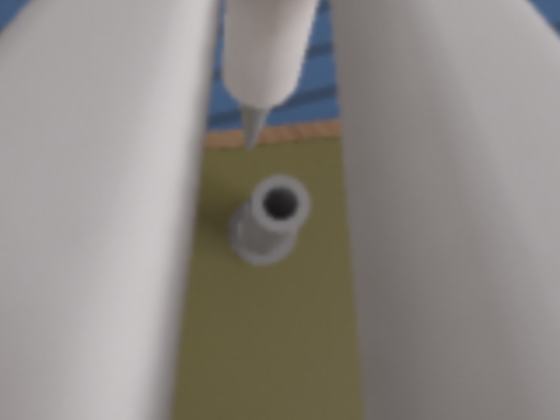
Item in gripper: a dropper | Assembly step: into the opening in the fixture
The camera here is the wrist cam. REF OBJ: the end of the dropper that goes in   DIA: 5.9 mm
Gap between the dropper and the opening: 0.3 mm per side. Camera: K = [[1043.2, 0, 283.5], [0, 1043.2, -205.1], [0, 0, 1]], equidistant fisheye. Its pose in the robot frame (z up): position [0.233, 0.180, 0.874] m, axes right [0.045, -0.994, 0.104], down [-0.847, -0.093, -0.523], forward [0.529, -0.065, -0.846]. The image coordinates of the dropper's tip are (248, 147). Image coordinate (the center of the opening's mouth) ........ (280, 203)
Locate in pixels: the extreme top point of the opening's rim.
(280, 186)
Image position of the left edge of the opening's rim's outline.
(262, 203)
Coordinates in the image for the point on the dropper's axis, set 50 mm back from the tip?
(265, 36)
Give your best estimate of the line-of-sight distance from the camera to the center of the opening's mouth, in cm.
19.1 cm
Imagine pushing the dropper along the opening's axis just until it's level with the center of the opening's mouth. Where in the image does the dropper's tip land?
(239, 173)
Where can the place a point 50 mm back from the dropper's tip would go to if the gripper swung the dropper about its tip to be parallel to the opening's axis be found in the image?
(280, 55)
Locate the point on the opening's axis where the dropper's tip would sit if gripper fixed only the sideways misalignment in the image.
(295, 181)
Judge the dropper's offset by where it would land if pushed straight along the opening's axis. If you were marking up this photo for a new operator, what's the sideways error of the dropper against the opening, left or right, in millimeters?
Left, 7.4 mm
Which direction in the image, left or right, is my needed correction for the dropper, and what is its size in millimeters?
Right, 7.4 mm
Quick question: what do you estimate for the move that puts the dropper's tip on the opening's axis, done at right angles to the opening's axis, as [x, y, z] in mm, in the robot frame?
[-5.0, -7.6, 0.0]
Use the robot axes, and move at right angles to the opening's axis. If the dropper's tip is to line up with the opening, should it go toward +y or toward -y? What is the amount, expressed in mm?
-y, 7.6 mm
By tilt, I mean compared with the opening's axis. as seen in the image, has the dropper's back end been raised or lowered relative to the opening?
it's been raised.
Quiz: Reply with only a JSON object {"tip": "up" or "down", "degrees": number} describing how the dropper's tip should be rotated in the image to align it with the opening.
{"tip": "up", "degrees": 3}
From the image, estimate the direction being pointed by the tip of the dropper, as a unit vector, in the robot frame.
[-0.04, -0.04, -1.00]
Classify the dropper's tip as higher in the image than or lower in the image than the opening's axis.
Higher
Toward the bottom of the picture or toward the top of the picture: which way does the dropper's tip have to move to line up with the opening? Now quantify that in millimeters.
Down, 5.4 mm
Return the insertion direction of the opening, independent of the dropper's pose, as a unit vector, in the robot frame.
[0.00, 0.00, -1.00]
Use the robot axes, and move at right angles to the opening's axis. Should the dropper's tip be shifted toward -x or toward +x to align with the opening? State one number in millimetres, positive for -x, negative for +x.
5.0
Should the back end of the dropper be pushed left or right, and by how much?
Right, 2°
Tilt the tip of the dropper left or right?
Left
